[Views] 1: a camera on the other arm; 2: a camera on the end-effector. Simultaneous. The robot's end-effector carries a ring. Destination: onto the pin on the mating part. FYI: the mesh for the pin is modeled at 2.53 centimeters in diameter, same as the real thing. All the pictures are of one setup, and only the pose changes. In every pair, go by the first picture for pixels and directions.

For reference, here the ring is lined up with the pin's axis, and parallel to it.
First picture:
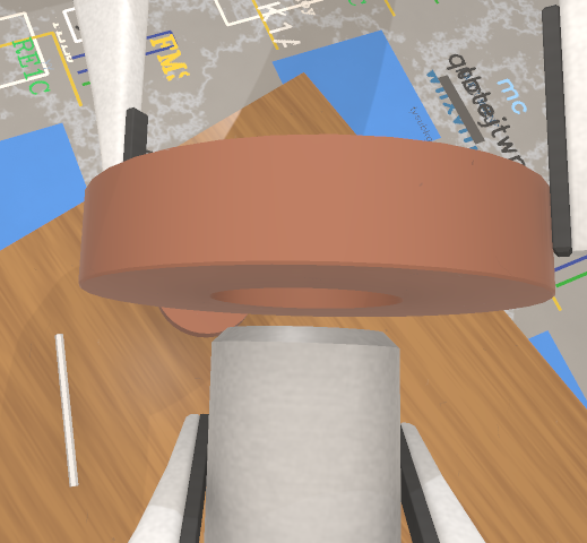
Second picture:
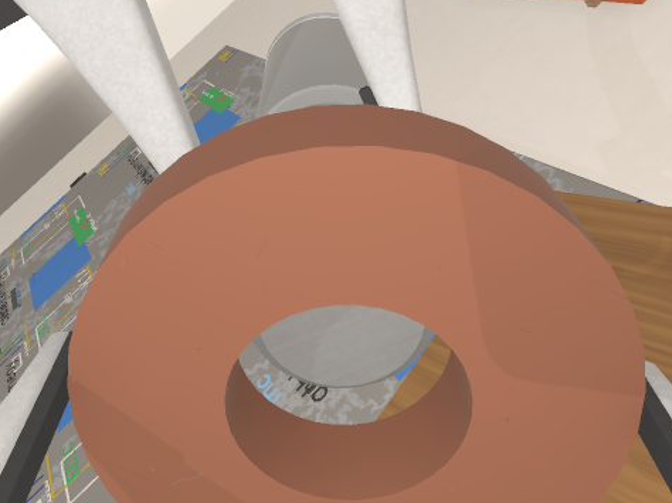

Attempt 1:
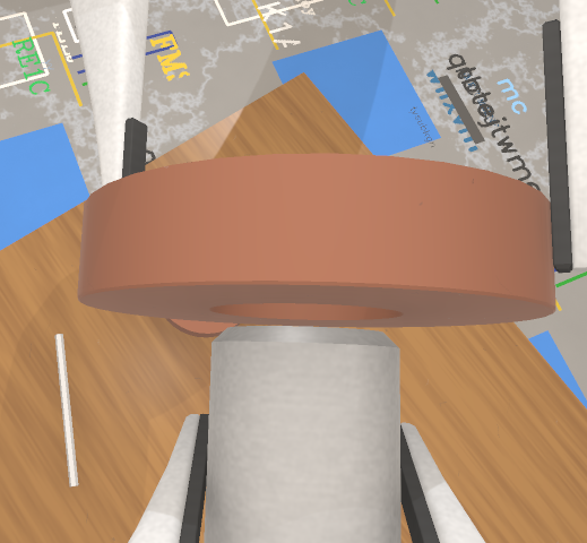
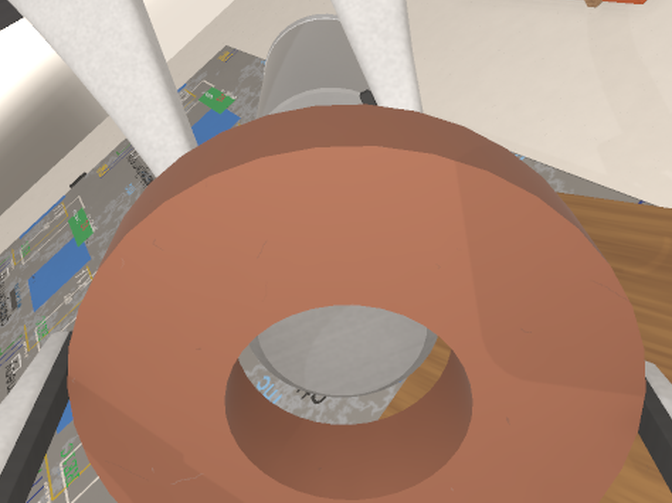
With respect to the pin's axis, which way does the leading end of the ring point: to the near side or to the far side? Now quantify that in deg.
0°

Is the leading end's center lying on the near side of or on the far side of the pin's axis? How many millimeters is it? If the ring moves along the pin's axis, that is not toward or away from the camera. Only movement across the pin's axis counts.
0.0 mm

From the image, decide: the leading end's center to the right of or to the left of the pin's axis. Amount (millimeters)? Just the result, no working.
0.0 mm
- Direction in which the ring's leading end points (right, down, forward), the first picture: [-0.04, 0.99, -0.15]

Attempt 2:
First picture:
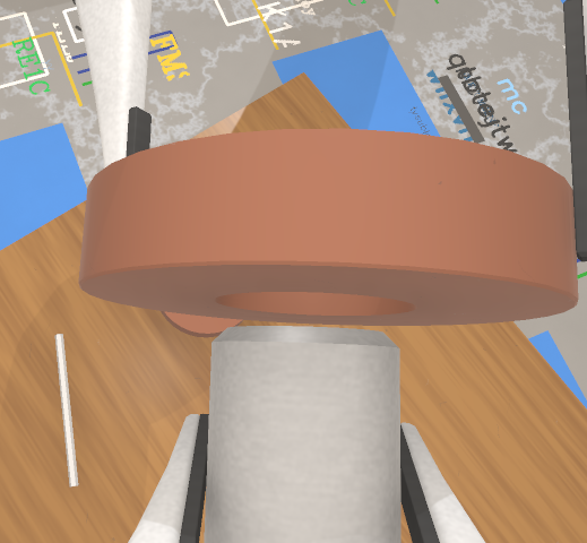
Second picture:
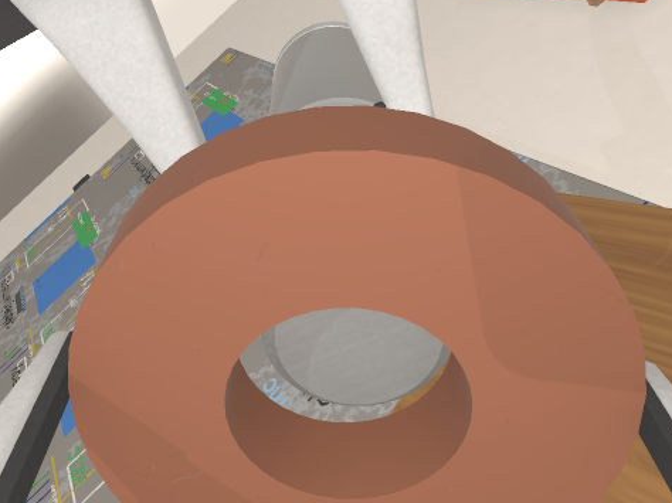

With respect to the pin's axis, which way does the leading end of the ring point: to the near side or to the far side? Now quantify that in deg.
1° to the near side

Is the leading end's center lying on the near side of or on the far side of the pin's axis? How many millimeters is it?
2.9 mm to the near side

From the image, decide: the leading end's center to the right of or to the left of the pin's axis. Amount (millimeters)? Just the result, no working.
1.2 mm right
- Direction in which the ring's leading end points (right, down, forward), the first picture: [-0.05, 0.99, -0.16]

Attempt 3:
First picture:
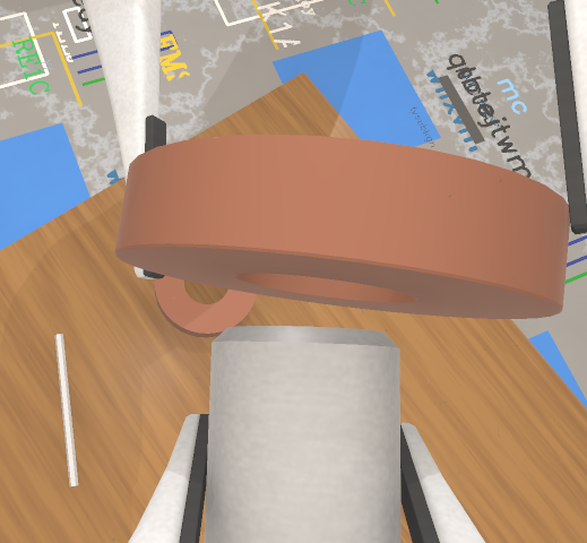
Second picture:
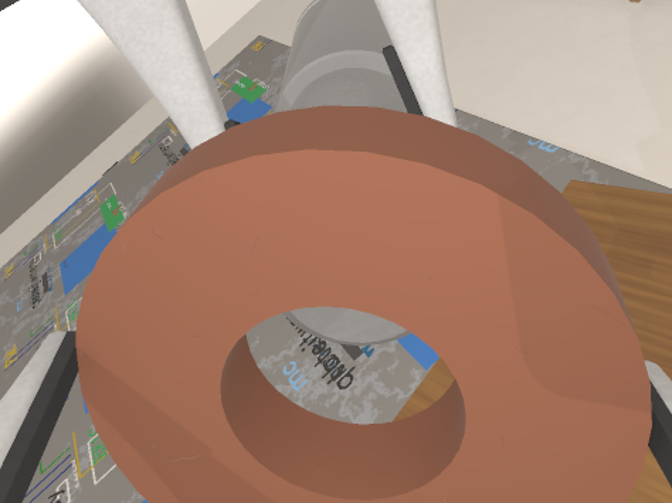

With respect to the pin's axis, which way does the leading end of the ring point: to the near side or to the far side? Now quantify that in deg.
1° to the far side

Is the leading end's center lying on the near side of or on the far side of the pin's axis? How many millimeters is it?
4.8 mm to the far side

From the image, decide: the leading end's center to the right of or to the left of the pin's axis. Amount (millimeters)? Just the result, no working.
2.7 mm right
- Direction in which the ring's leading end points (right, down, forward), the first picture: [-0.14, 0.98, -0.11]

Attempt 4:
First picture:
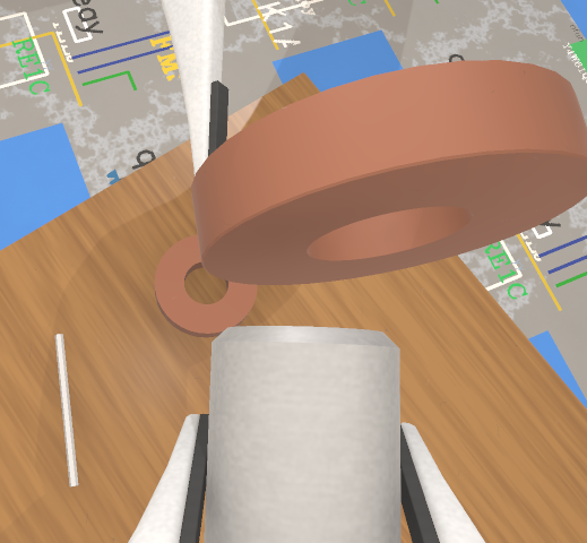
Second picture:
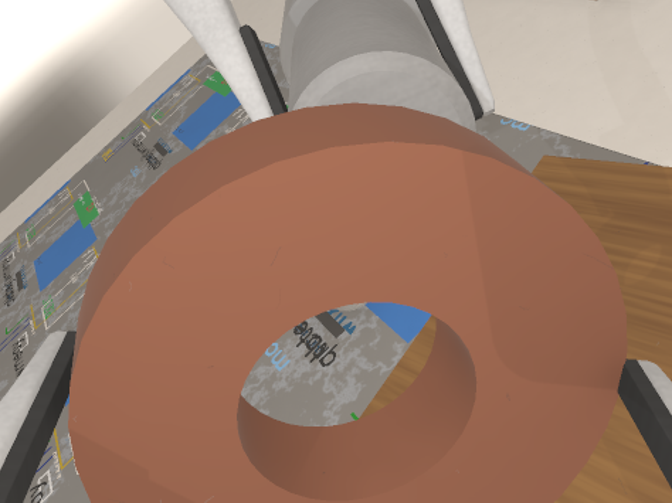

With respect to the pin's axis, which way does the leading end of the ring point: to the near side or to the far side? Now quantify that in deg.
3° to the near side

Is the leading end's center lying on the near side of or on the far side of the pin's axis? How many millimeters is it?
15.8 mm to the far side

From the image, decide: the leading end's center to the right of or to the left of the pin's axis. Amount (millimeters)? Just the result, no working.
12.1 mm right
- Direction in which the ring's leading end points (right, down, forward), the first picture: [0.15, 0.96, -0.24]
